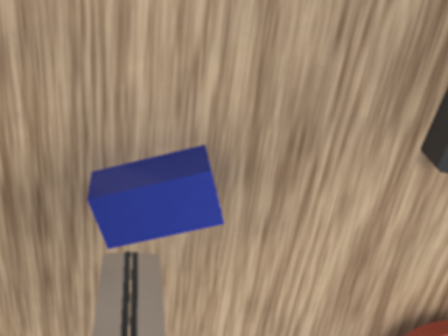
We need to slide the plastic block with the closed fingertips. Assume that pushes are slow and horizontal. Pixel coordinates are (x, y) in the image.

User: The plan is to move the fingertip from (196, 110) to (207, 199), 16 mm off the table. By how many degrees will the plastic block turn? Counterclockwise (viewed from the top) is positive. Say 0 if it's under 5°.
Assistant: -34
